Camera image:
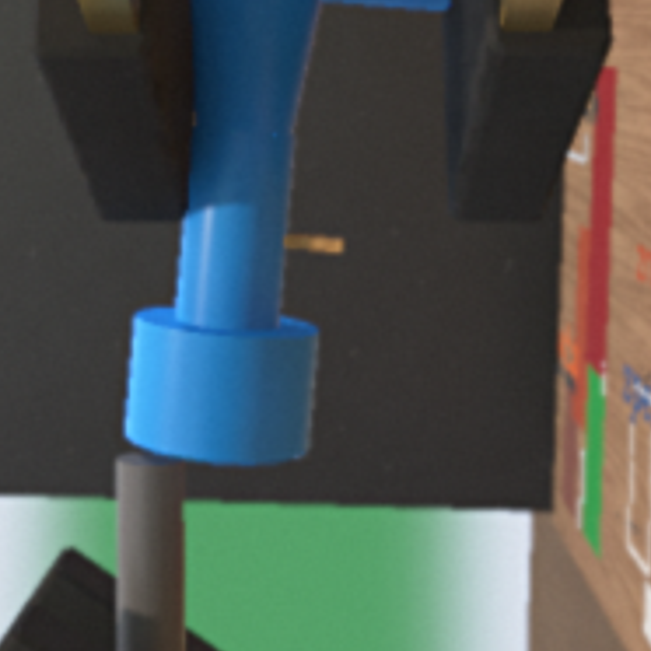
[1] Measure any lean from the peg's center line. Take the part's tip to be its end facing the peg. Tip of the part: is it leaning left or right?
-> Left.

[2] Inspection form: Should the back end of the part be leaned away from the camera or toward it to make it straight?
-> The back end should be leaned 2.2° away from the camera.

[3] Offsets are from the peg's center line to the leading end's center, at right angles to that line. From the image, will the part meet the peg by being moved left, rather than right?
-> Yes

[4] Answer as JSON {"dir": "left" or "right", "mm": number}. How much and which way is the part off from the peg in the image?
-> {"dir": "right", "mm": 5.3}

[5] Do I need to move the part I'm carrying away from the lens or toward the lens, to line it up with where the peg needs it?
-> I need to move it toward the lens.

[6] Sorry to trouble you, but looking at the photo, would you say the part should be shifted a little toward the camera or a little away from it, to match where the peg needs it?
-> toward

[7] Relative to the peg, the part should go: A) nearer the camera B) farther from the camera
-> A
